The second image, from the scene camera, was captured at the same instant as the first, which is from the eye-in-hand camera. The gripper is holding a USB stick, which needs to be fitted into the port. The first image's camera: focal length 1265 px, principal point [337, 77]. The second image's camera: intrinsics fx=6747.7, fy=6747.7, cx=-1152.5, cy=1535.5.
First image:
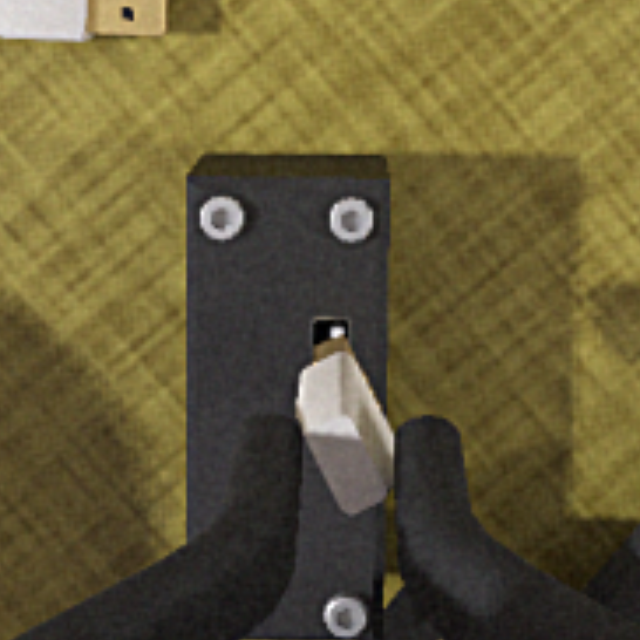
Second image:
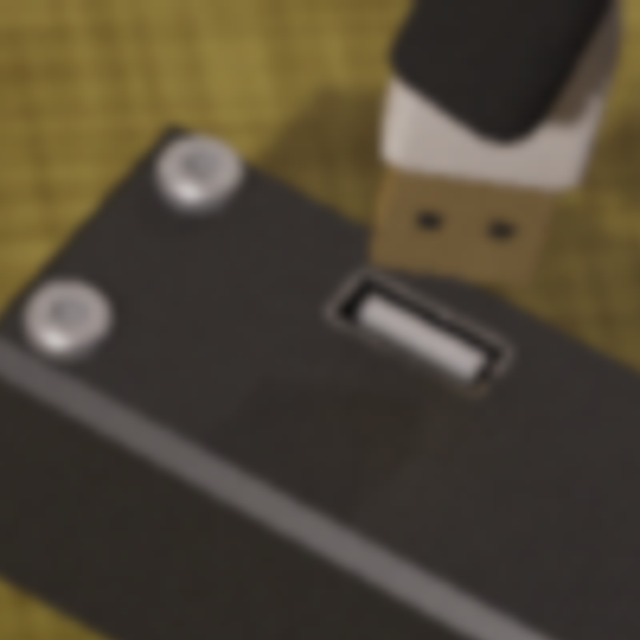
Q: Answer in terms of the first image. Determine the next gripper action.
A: Roll the USB stick 27° clockwise, as seen from its tail end. Shift the USB stick 3 mm left. Then guide it straight in.

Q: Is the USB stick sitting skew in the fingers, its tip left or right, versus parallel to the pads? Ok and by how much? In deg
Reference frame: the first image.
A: 0°

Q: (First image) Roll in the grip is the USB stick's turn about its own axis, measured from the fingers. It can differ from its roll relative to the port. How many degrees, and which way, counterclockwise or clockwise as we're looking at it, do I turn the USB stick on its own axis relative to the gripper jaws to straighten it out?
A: 27 degrees clockwise
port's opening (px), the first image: [330, 362]
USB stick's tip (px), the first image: [348, 377]
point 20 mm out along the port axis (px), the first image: [327, 412]
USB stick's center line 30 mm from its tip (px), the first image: [346, 462]
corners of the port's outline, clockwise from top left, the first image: [313, 319], [348, 320], [347, 405], [312, 404]
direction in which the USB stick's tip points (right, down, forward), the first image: [0.01, -0.09, 1.00]
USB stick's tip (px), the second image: [452, 255]
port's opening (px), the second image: [419, 332]
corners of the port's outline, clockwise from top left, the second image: [365, 273], [509, 351], [474, 392], [329, 314]
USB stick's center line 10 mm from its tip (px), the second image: [479, 162]
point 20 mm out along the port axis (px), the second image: [470, 147]
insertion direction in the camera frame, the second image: [0.01, 0.52, 0.86]
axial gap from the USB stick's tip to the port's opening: 6 mm
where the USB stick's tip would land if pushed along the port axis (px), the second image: [437, 312]
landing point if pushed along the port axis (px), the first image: [348, 363]

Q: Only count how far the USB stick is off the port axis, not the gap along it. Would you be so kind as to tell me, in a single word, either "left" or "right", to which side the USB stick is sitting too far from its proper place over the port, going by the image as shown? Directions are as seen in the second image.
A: right
